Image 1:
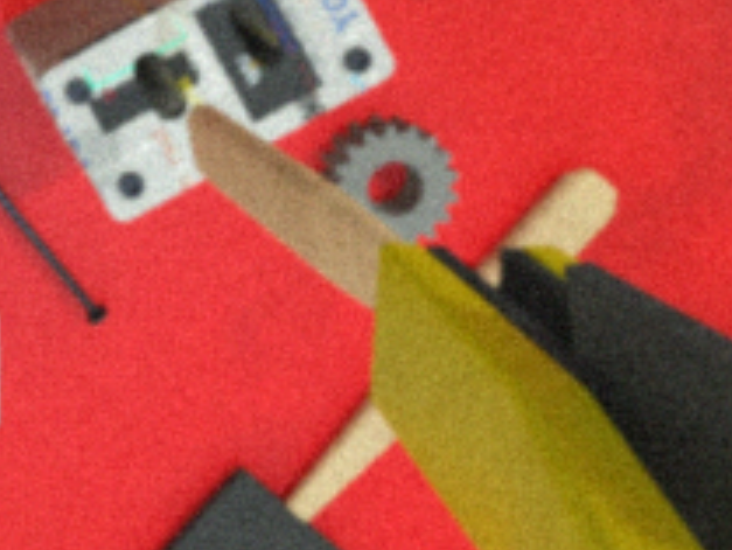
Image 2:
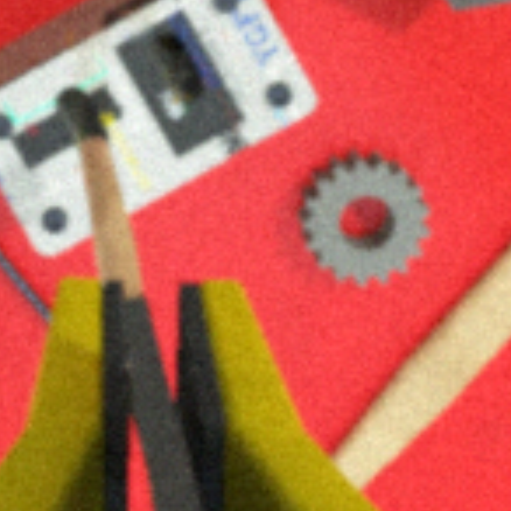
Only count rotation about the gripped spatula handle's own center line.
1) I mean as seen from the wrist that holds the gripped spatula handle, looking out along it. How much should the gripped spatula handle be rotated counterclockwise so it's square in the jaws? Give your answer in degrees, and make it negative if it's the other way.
-11

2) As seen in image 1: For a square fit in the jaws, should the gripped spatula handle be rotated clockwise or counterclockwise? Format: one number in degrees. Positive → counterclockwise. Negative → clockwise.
-11

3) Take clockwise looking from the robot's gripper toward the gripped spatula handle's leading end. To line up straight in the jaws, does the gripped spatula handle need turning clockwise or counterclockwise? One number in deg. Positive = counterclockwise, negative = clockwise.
-11
